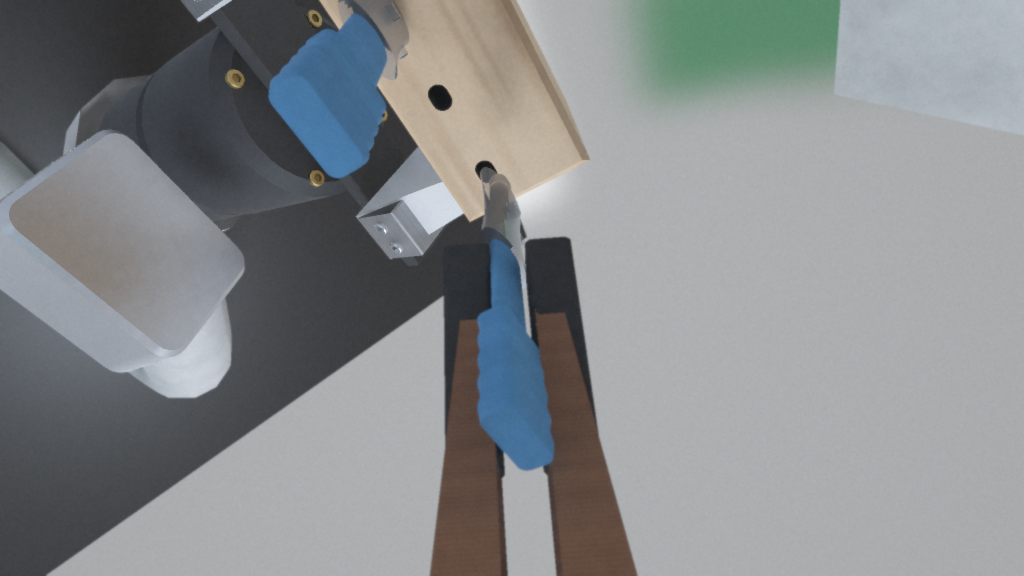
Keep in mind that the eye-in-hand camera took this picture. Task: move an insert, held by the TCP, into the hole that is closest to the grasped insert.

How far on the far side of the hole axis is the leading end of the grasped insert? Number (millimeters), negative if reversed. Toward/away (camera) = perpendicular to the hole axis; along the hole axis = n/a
-1.8
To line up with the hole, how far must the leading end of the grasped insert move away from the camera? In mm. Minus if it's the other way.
1.8
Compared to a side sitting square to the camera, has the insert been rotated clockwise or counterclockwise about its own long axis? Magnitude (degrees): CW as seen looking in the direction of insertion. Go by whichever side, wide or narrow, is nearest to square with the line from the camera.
counterclockwise, 25.6°
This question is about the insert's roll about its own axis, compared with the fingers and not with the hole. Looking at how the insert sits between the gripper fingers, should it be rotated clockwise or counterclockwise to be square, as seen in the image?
Clockwise
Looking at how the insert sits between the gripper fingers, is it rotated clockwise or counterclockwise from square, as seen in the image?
Counterclockwise
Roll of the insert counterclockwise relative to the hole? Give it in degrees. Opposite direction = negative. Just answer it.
0.0
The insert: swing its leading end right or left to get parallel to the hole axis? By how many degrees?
left, 0.6°
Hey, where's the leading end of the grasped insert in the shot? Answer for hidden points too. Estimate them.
[500, 184]
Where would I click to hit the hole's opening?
[486, 171]
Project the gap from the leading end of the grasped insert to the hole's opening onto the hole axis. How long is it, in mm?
10.4 mm
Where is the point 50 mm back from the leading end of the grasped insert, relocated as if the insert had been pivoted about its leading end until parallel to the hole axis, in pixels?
[515, 348]
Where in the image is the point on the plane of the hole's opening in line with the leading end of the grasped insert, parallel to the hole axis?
[498, 163]
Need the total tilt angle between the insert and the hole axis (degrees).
0.7°
